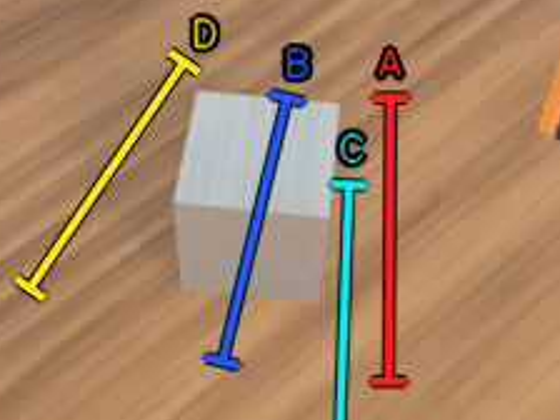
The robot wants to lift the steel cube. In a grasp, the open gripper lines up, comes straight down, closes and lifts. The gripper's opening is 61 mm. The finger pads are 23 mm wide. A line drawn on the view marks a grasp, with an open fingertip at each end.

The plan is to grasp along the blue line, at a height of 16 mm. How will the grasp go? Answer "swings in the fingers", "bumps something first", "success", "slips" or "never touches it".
success
